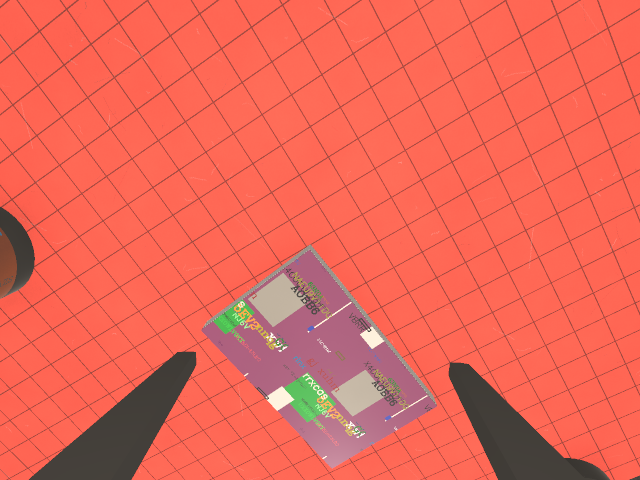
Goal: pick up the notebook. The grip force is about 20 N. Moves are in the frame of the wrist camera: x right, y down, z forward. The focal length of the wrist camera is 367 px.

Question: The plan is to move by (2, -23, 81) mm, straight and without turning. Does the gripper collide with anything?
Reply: No.
